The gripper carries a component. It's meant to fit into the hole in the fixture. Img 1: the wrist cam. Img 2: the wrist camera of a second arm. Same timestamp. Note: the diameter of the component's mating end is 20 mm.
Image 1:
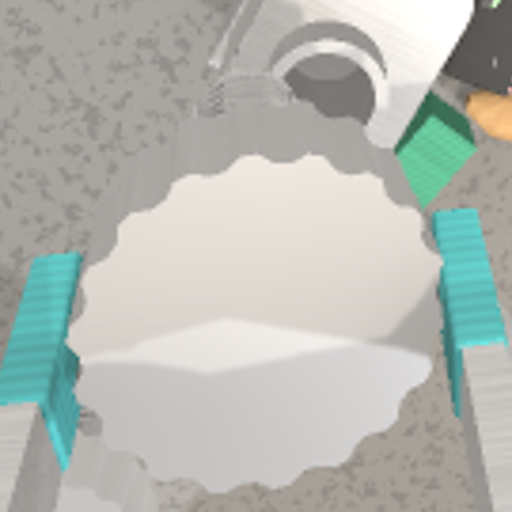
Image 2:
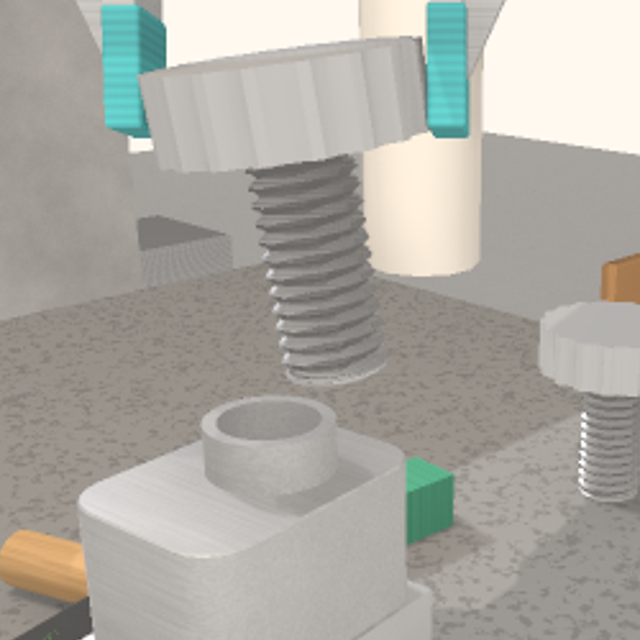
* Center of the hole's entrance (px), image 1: [326, 99]
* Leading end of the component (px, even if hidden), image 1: [246, 114]
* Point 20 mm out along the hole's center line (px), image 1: [325, 151]
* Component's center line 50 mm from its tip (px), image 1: [262, 292]
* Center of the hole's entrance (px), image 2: [269, 419]
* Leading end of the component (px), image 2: [337, 369]
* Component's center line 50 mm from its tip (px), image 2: [288, 96]
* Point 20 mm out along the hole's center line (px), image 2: [264, 322]
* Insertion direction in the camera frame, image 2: [-0.02, 0.93, 0.37]
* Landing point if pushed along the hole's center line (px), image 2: [339, 432]
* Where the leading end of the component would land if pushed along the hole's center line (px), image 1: [252, 82]

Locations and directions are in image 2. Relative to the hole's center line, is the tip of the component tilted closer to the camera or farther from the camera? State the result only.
Closer

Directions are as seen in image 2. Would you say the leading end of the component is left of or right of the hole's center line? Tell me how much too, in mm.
Right, 13.4 mm

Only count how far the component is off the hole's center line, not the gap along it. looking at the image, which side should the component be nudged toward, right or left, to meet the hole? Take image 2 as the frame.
left

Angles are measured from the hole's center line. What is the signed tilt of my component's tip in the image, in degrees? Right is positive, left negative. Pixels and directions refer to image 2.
8°

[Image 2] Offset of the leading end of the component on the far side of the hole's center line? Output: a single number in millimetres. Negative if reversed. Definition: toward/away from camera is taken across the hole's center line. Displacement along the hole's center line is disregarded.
-8.0

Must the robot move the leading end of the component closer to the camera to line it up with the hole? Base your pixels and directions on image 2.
No

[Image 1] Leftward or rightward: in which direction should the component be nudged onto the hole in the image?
Rightward

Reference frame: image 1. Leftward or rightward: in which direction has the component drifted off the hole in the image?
Leftward
